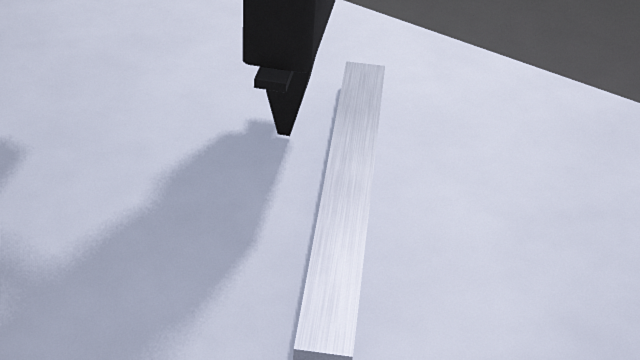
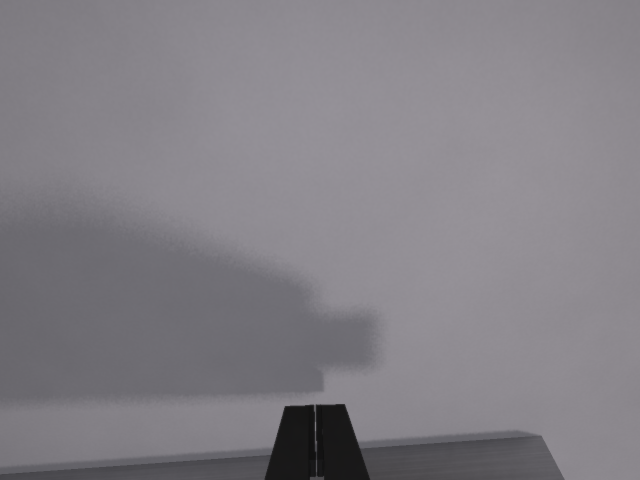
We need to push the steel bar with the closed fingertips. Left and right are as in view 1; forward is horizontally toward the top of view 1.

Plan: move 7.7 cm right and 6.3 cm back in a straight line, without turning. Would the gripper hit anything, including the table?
Yes
